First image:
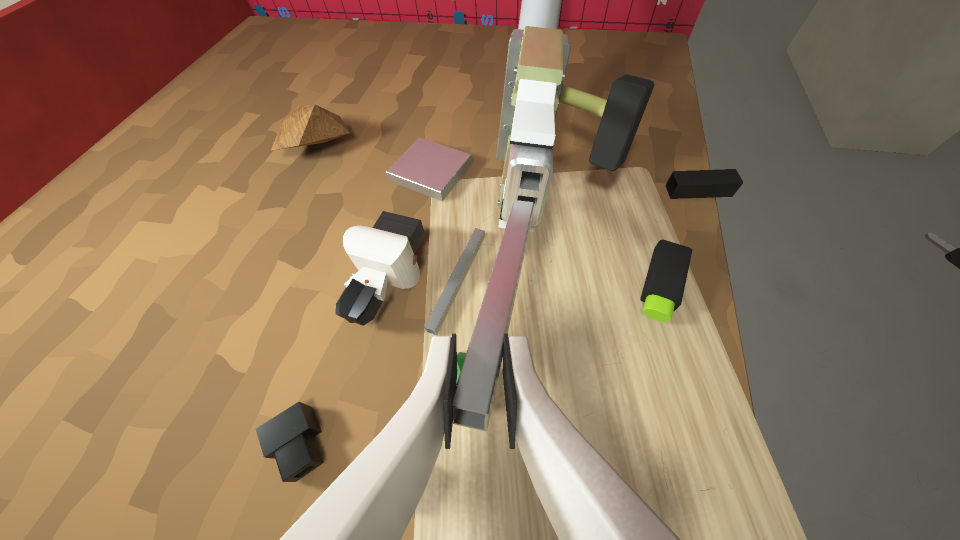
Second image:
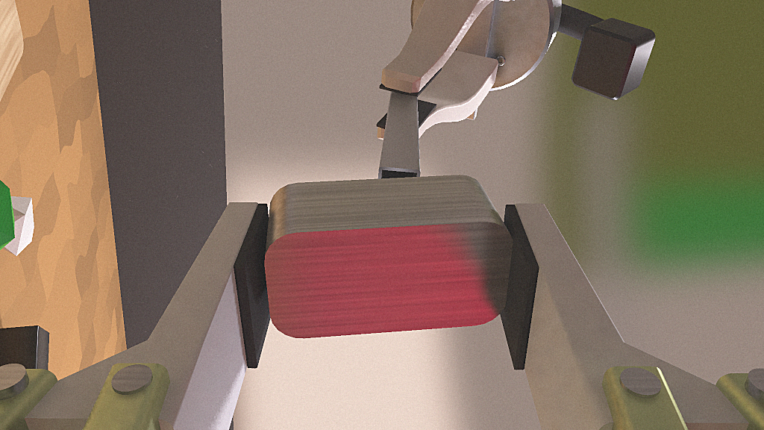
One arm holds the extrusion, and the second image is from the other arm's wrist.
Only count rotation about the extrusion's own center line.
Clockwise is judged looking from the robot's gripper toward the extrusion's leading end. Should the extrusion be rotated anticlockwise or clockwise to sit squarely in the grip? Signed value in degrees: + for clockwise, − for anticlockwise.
-1
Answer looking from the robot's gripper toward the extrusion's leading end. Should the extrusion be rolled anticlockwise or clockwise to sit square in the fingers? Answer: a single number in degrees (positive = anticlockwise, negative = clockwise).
1
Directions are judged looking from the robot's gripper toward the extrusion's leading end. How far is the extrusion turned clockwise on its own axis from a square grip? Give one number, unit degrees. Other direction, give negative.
1
